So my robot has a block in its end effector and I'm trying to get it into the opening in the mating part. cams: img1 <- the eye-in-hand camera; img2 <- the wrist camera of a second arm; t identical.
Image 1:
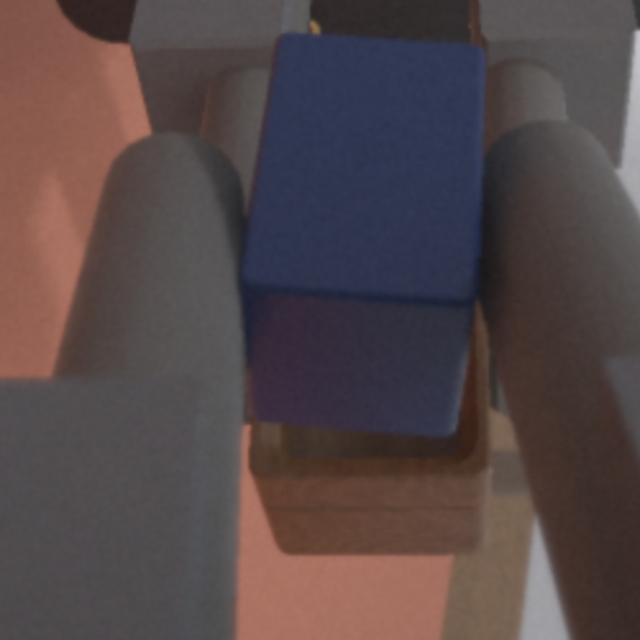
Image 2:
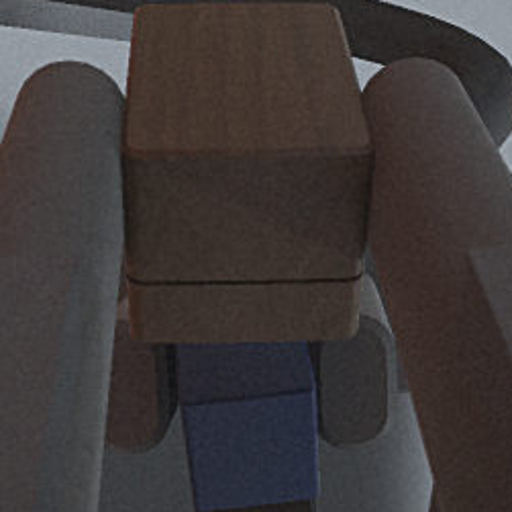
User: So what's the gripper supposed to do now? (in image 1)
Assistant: Swing the block's back end 4.9° left, pivoting on its leading end. Roll it 3.4° counterclockwise, as seen from its back end. Move the block 9 mm to the far side. Then guide it straight in.

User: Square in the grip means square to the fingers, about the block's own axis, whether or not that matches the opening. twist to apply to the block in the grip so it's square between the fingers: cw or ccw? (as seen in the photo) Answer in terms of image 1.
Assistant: ccw

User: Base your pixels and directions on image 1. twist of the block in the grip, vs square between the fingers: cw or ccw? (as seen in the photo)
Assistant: cw
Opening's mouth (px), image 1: (371, 335)
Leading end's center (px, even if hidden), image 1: (363, 304)
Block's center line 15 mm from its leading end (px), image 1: (367, 222)
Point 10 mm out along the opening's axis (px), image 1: (366, 295)
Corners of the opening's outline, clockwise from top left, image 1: (290, 229), (457, 226), (461, 450), (277, 451)
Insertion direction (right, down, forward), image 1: [0.08, 0.67, 0.74]
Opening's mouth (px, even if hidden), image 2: (238, 249)
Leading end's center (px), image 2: (238, 332)
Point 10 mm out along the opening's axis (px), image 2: (237, 303)
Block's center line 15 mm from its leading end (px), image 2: (244, 400)
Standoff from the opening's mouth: 24 mm
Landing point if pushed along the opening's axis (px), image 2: (241, 209)
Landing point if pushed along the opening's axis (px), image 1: (376, 403)

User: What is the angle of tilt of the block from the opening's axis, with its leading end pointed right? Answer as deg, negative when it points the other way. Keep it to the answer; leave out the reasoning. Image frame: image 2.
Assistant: -4.7

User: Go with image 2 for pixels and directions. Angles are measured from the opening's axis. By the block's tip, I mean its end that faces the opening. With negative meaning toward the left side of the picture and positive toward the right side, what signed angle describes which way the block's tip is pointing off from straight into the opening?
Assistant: -4.7°
